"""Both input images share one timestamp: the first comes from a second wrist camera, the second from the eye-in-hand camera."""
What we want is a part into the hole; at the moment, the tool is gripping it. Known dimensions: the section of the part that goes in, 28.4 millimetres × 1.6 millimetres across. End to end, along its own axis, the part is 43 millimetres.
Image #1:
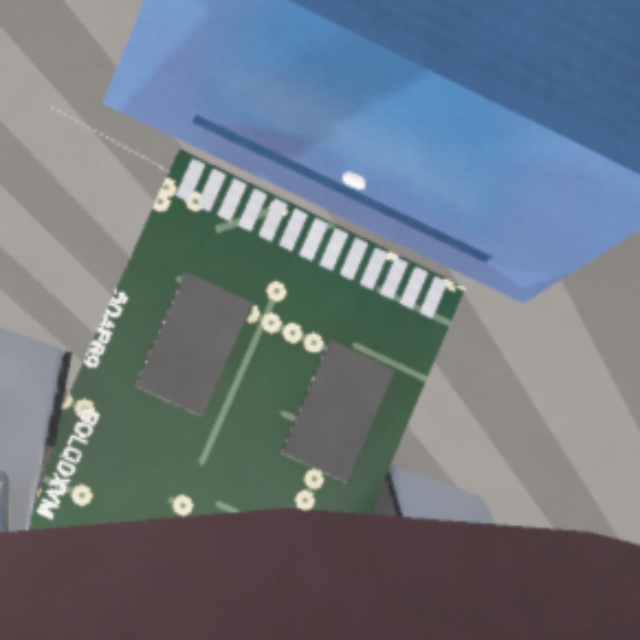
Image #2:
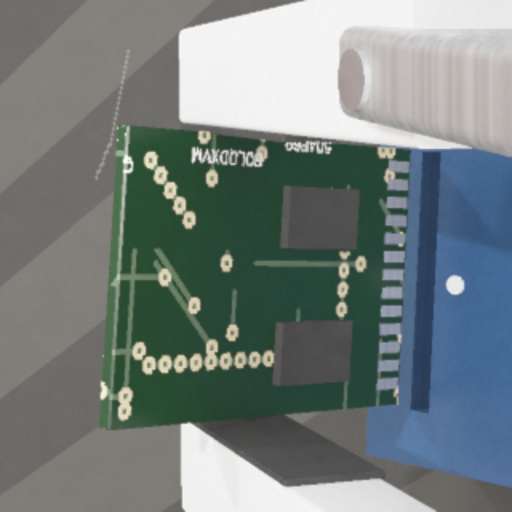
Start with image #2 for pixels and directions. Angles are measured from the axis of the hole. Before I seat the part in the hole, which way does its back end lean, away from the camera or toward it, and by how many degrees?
Away from the camera, by 3 degrees.
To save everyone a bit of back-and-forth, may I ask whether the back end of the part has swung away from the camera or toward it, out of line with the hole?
Away
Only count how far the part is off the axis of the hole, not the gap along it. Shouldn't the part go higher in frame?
No
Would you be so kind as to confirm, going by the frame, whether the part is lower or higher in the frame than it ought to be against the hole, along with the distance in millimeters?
Higher, 0.7 mm
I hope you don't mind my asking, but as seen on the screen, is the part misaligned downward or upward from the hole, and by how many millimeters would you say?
Upward, 0.7 mm
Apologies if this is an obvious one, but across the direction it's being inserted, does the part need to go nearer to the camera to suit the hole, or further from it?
nearer
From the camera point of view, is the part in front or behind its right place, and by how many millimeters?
Behind, 1.5 mm
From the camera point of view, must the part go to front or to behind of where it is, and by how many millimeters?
To front, 1.5 mm
